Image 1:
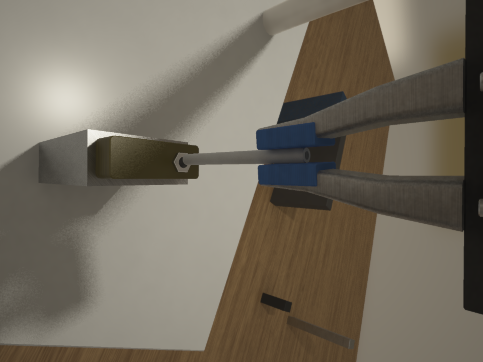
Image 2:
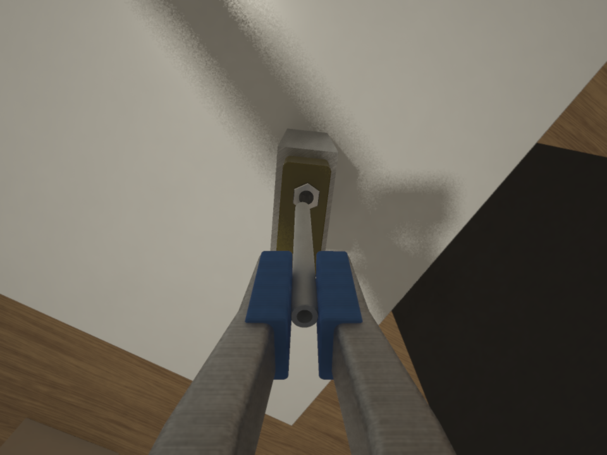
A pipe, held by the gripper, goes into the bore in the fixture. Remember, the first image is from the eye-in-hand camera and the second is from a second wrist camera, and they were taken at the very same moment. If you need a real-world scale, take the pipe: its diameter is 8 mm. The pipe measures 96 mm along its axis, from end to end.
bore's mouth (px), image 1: [183, 162]
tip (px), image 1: [187, 159]
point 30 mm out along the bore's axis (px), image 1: [210, 161]
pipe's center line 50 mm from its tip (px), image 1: [238, 157]
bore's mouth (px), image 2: [306, 197]
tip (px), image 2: [302, 209]
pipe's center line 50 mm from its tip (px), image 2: [303, 247]
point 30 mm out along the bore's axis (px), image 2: [306, 215]
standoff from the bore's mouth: 9 mm
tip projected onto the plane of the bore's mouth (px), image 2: [302, 203]
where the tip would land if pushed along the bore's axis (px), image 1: [179, 160]

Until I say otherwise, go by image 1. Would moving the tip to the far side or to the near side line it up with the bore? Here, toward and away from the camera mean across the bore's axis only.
far side

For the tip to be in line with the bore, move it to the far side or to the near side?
far side

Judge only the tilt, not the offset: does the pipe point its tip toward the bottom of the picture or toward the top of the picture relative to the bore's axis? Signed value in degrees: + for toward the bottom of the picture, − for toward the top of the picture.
-1

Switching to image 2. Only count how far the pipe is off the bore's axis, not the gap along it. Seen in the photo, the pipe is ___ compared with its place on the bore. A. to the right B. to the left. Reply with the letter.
B
